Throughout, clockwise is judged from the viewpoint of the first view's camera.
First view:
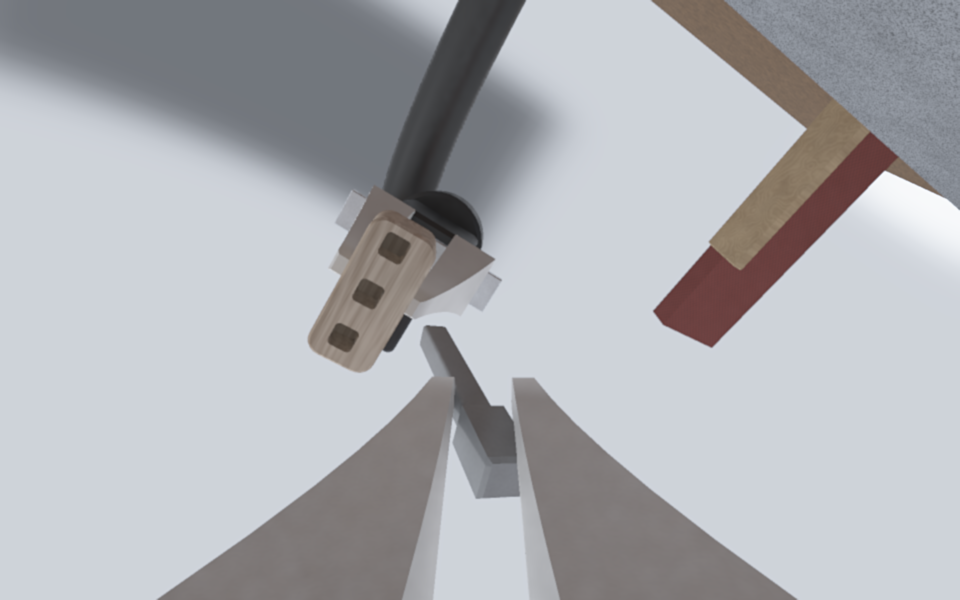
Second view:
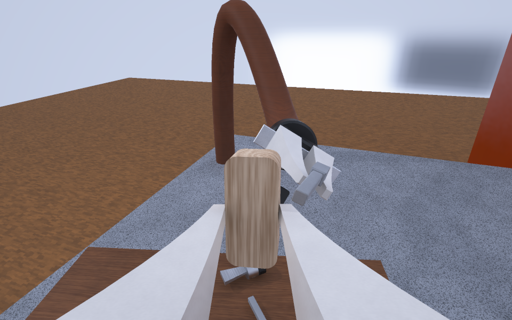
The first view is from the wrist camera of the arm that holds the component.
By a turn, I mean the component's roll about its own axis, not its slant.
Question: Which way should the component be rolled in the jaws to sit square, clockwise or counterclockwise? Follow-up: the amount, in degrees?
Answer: 14 degrees counterclockwise
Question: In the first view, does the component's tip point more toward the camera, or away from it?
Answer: Away
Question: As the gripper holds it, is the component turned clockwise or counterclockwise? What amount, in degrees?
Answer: 14 degrees clockwise
